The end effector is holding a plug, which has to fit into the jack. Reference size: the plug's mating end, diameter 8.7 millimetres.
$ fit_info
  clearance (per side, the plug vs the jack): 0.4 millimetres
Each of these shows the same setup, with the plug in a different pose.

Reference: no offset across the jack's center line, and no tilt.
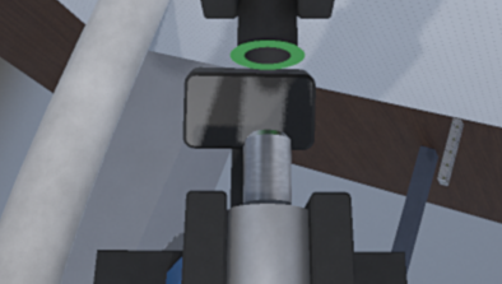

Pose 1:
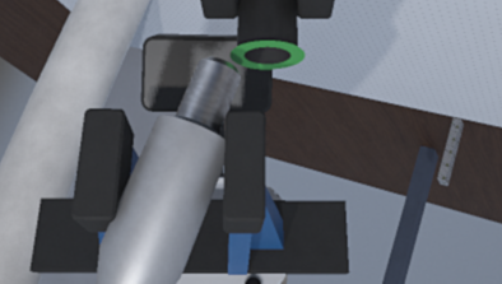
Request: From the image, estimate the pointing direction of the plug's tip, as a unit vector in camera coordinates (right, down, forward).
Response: [0.34, -0.83, 0.43]
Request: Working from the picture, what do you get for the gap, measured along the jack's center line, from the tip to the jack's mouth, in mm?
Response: 4 mm

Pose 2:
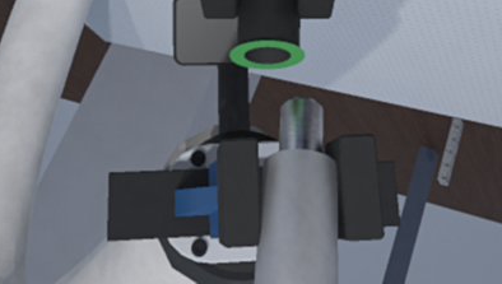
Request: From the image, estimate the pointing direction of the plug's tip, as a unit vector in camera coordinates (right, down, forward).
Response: [0.06, -0.75, 0.66]
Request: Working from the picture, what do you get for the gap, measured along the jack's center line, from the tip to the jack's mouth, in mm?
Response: 7 mm

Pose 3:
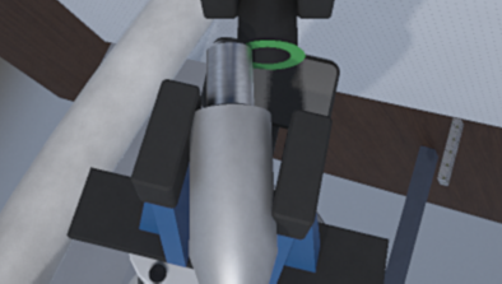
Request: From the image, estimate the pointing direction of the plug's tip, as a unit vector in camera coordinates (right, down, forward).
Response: [-0.05, -0.88, 0.47]
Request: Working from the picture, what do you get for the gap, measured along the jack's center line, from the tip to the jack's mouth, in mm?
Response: 0 mm

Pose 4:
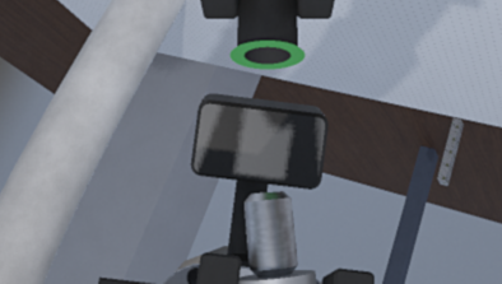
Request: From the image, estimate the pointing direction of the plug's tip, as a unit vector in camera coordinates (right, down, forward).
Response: [-0.09, -0.94, 0.32]
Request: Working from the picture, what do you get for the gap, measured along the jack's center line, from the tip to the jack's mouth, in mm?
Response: 26 mm

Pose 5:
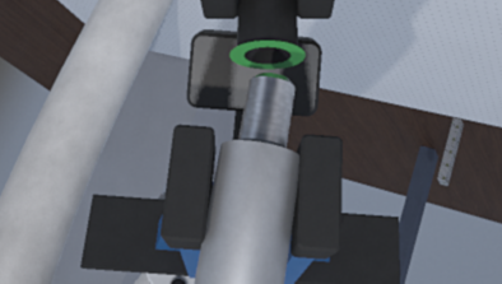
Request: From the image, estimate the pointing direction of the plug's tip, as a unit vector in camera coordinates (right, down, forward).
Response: [0.16, -0.87, 0.46]
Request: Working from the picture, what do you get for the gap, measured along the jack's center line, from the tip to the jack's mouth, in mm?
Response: 7 mm

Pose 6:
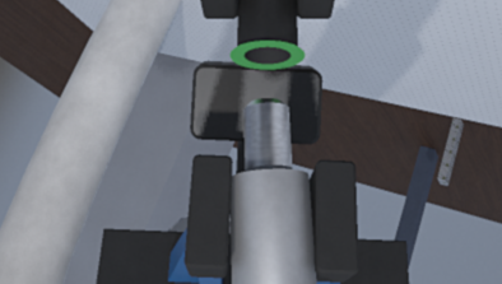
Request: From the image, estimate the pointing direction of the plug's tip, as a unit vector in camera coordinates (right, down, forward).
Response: [-0.05, -0.89, 0.45]
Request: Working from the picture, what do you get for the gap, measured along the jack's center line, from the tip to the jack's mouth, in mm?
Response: 10 mm

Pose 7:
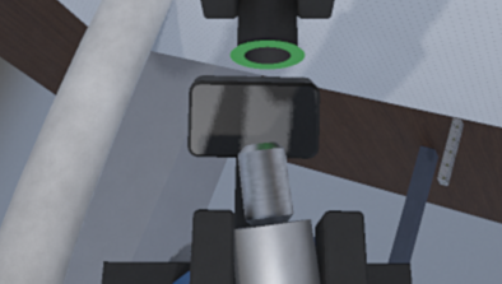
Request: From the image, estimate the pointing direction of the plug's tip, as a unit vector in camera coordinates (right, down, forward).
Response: [-0.13, -0.94, 0.32]
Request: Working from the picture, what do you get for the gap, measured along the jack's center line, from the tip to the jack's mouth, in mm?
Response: 18 mm
